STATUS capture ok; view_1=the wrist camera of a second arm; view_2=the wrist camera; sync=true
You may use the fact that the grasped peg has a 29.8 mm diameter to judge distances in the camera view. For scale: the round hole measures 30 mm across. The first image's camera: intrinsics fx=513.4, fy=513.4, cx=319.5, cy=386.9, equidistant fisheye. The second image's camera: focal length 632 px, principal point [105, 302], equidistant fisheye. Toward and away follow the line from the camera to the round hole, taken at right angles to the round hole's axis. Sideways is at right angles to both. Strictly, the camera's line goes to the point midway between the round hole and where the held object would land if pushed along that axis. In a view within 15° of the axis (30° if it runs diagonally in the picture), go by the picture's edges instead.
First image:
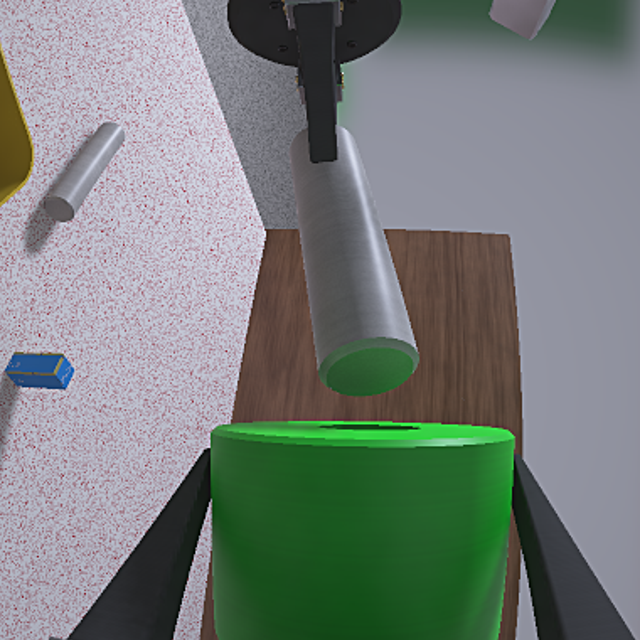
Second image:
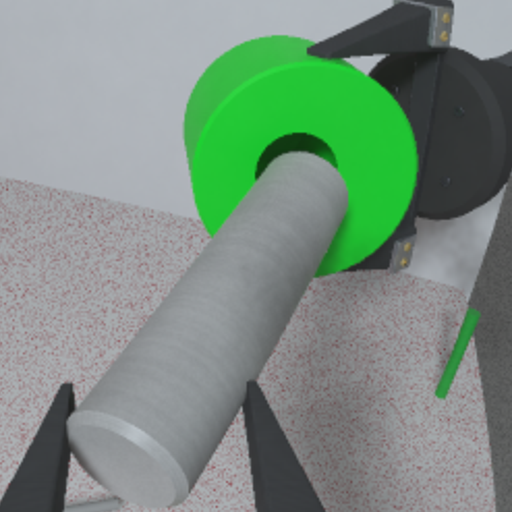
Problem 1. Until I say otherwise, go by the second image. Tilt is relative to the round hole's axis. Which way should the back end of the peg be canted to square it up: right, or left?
It should be canted right.
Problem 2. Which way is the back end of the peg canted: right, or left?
It's canted left.
